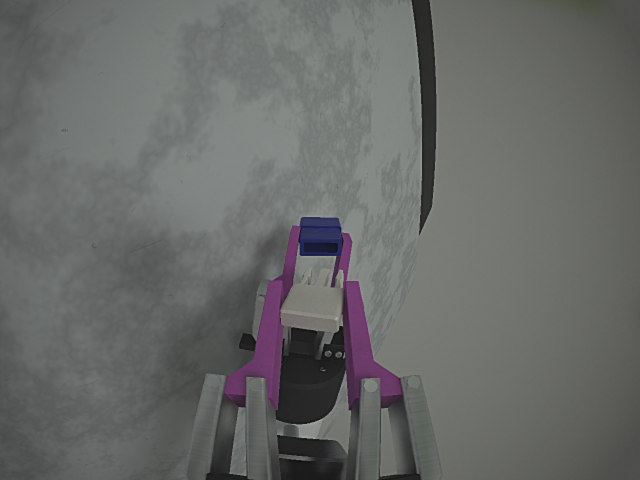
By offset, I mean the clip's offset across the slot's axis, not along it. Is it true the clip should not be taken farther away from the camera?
Yes
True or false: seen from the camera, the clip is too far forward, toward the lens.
False
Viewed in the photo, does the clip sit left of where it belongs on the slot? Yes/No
No
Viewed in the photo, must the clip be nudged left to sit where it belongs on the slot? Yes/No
Yes
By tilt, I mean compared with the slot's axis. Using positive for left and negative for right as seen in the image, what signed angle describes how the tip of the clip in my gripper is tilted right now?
-11.2°
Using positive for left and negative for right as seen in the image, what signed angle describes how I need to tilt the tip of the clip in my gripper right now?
11.2°
